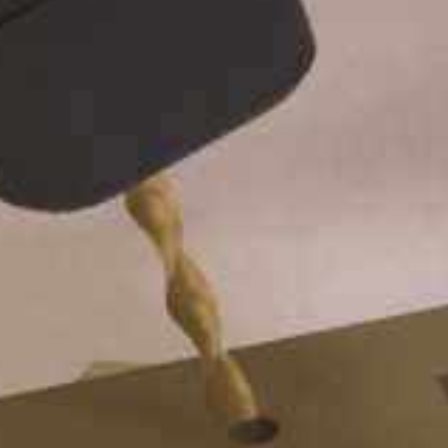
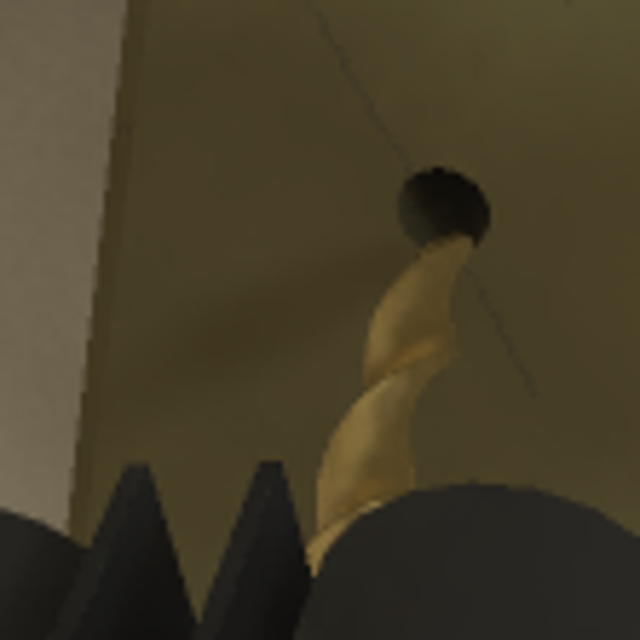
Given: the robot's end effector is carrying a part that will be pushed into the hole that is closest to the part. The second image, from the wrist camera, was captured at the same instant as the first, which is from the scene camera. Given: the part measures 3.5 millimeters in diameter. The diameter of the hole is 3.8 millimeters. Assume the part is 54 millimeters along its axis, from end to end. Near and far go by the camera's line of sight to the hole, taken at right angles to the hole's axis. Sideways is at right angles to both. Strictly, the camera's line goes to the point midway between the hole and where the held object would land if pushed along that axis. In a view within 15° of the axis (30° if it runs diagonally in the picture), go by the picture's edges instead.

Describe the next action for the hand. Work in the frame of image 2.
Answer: Tilt the part's tail end 6° left and 10° towards the camera, pivoting on its leading end. Shift the part 1 mm left and 1 mm towards the camera. Then guide it straight in.
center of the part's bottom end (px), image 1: [235, 416]
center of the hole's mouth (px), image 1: [254, 431]
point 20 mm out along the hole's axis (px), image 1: [216, 185]
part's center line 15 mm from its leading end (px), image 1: [169, 248]
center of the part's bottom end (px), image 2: [440, 259]
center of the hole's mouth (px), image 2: [443, 212]
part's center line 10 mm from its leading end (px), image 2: [393, 403]
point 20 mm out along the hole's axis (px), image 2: [323, 416]
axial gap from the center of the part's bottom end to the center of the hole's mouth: 2 mm
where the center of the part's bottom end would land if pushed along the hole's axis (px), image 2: [450, 242]
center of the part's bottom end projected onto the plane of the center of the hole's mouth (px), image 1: [238, 438]
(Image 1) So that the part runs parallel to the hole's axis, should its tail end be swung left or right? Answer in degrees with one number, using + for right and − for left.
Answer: 10
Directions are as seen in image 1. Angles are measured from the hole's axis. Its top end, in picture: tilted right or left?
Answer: left
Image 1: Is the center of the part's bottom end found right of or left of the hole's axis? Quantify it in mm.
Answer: 1 mm left
